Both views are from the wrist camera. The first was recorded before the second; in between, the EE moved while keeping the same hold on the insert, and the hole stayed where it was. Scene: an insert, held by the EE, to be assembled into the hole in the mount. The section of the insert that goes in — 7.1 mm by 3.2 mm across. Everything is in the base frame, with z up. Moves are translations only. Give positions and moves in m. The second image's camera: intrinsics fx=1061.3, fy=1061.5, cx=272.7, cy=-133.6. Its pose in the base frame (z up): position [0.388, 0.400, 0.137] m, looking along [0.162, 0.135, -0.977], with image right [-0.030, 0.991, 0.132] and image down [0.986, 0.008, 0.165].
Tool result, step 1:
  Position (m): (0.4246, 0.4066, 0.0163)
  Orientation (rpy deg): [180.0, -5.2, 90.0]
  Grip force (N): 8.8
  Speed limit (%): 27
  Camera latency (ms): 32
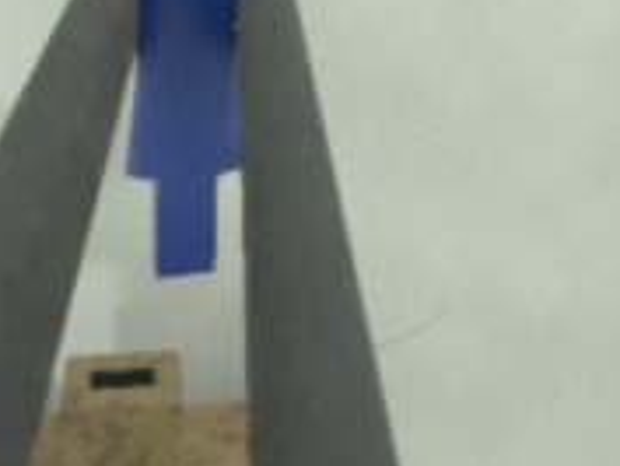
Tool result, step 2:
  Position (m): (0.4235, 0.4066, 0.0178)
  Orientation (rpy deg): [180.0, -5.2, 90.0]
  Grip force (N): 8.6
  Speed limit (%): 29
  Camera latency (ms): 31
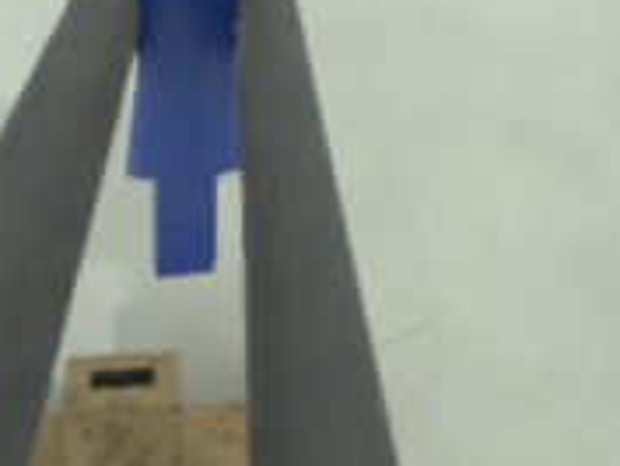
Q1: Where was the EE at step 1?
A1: (0.4246, 0.4066, 0.0163)
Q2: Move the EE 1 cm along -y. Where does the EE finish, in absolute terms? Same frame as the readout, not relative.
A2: (0.4235, 0.3966, 0.0178)
